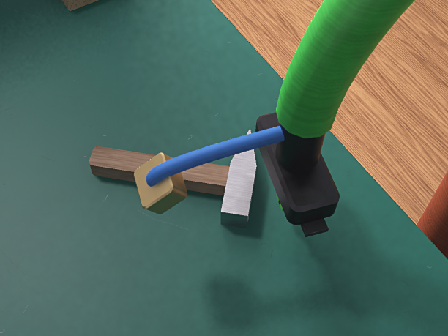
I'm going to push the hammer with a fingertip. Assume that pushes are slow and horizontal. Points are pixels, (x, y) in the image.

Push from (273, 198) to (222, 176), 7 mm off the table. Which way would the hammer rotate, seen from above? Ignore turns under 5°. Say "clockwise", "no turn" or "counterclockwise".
counterclockwise
